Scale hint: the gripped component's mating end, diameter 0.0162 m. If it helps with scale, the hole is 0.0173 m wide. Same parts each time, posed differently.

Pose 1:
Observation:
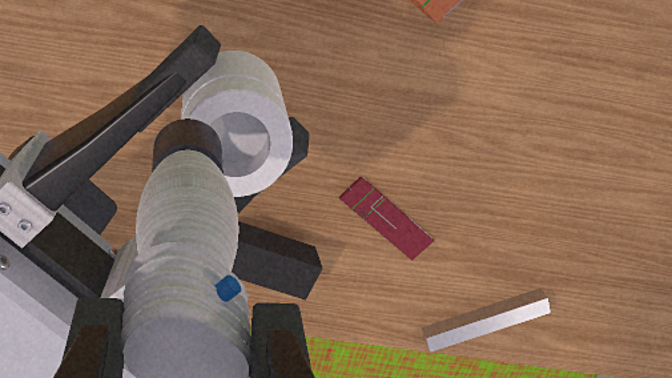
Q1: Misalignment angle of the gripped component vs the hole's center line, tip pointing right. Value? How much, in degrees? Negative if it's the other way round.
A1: -0.5
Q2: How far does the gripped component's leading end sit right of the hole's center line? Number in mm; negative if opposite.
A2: -11.9
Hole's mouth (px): (236, 145)
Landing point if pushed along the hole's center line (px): (188, 132)

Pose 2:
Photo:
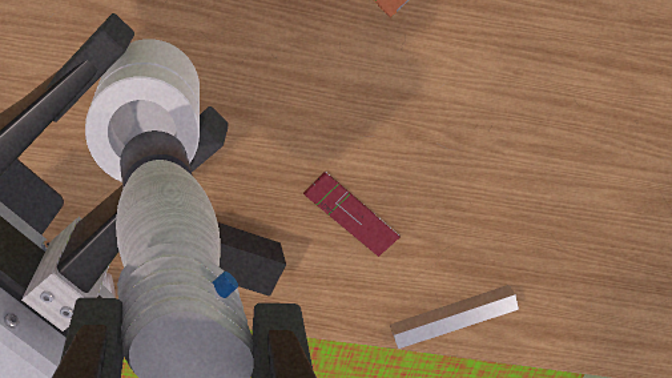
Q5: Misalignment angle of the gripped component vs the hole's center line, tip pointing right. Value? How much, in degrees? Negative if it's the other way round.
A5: -8.5
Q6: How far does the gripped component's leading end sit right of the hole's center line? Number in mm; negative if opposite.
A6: 3.8
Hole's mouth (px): (142, 133)
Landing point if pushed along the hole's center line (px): (155, 145)

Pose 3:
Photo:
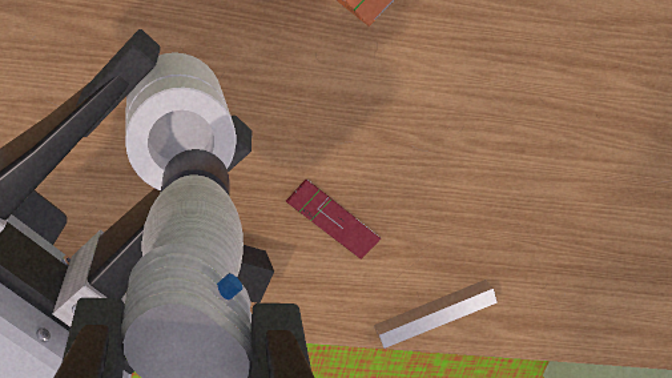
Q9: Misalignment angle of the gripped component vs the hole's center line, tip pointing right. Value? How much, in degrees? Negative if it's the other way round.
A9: 5.3
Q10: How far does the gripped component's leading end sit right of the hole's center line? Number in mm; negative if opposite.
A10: 2.1
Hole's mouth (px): (181, 142)
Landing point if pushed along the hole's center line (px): (191, 157)
